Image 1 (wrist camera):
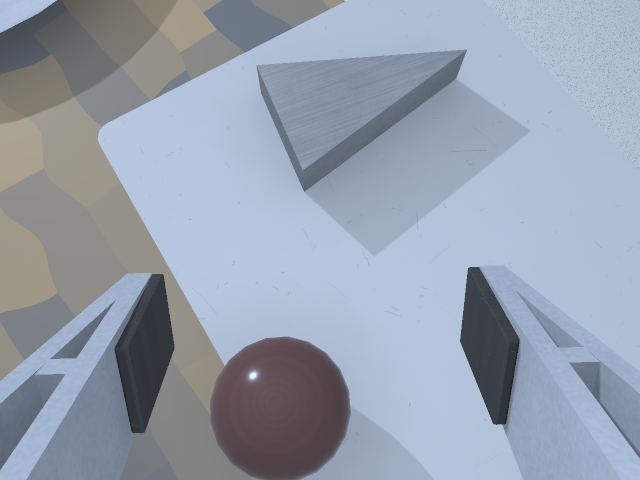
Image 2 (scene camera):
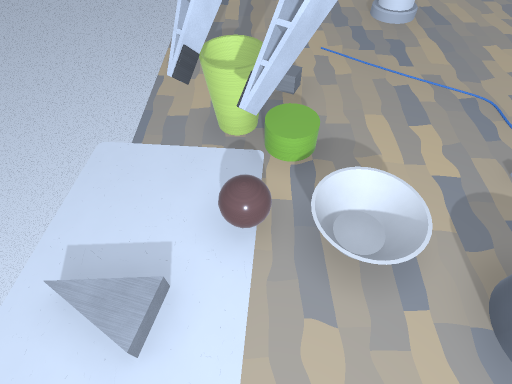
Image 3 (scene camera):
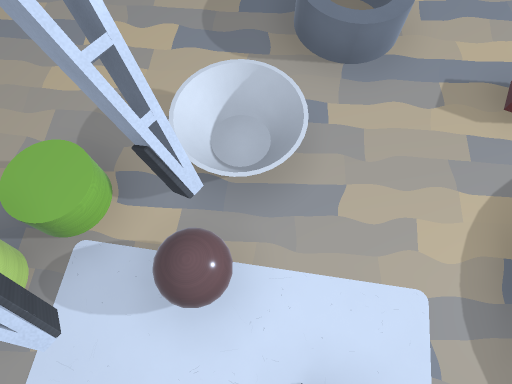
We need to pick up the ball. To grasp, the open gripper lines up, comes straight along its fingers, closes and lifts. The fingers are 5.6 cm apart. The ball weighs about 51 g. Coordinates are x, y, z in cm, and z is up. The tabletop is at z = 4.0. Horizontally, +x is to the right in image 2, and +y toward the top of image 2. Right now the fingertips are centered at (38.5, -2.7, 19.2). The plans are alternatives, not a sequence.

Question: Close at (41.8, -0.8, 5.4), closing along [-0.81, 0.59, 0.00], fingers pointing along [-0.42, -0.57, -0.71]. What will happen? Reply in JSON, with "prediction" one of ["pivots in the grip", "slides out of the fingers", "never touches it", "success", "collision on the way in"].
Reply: {"prediction": "slides out of the fingers"}

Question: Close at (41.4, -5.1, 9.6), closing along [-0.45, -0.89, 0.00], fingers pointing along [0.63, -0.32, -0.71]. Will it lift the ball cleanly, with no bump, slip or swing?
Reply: No

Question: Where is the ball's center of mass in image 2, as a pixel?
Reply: (245, 201)
